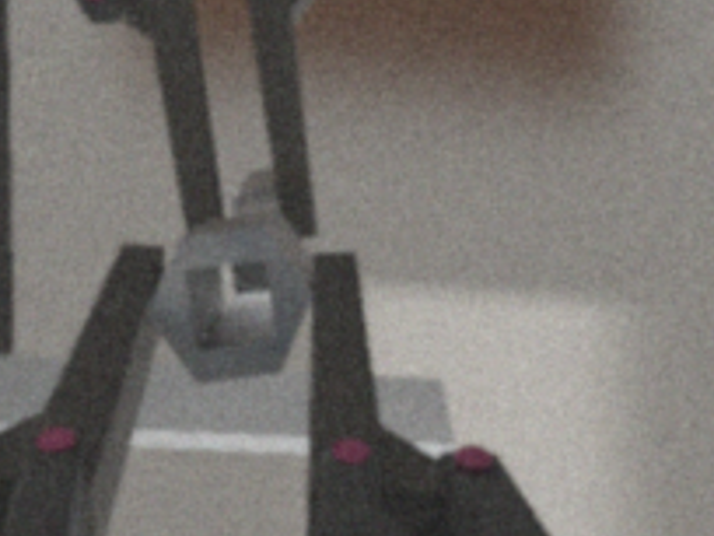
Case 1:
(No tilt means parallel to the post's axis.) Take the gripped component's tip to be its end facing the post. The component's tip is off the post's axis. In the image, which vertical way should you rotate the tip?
Up
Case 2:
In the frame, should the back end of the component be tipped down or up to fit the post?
down
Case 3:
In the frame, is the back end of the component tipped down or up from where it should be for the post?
up
